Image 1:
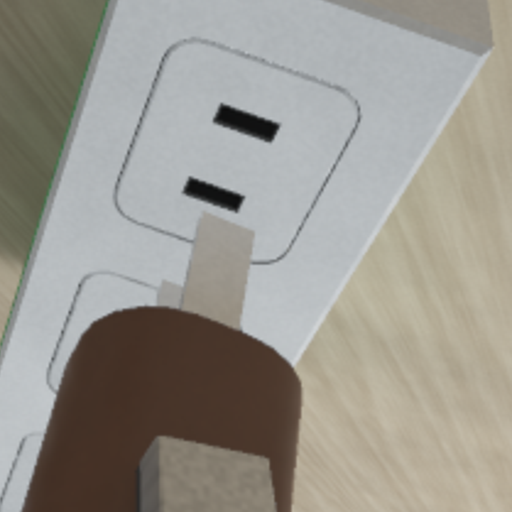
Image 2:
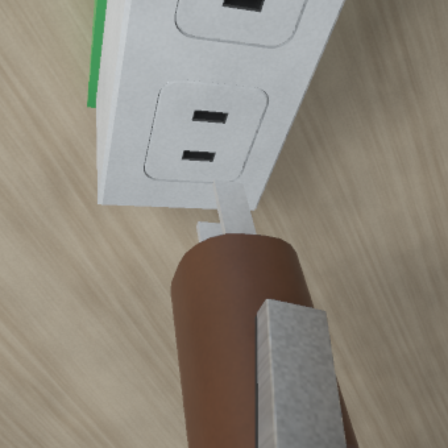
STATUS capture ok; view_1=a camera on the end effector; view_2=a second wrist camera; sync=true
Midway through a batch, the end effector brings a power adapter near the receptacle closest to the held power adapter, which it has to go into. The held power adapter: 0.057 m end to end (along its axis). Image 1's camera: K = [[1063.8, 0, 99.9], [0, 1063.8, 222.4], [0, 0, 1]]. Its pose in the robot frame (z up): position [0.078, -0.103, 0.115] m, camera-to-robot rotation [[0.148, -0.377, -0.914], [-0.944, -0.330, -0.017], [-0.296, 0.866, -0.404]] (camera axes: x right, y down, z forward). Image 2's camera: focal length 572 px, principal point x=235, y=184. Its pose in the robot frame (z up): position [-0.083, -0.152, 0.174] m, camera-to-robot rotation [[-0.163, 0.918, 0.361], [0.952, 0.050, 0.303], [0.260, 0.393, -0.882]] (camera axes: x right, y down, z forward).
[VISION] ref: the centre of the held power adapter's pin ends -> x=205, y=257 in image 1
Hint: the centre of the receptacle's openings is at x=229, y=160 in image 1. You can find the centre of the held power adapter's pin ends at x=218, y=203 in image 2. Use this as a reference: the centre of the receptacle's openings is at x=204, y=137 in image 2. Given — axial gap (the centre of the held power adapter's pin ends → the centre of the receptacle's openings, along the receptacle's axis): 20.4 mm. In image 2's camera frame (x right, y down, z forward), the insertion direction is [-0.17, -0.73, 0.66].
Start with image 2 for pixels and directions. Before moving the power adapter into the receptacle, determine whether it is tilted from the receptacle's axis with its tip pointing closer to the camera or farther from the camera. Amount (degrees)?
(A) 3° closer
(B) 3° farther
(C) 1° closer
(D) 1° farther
B
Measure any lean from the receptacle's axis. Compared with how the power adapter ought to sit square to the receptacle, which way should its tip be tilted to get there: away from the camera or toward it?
Toward it
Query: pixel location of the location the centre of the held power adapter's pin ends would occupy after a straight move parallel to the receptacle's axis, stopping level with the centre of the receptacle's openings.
x=205, y=139
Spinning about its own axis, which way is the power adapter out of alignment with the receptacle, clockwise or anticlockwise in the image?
It's out clockwise.
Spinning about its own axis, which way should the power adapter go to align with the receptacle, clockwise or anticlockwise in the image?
It should go anticlockwise.
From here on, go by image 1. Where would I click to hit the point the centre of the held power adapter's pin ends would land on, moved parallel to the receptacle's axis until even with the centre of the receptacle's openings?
x=227, y=153
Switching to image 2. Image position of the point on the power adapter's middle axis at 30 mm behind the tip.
x=244, y=323
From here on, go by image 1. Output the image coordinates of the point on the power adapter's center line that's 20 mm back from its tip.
x=177, y=395
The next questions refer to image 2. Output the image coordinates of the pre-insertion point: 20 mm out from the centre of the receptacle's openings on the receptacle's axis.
x=216, y=199
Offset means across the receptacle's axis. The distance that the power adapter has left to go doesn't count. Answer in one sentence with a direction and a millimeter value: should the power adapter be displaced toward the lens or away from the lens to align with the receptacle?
It should be displaced 1 mm toward the lens.
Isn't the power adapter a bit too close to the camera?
No
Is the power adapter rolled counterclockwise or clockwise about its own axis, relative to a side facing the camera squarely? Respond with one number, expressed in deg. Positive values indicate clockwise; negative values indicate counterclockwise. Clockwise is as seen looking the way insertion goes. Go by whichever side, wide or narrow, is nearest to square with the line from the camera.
25
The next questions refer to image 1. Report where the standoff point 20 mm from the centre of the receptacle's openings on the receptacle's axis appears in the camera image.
x=208, y=262
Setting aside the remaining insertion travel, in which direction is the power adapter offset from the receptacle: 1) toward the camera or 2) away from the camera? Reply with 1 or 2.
1
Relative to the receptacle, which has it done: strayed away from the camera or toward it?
toward
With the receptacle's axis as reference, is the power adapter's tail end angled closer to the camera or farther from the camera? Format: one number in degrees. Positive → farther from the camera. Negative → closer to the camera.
3
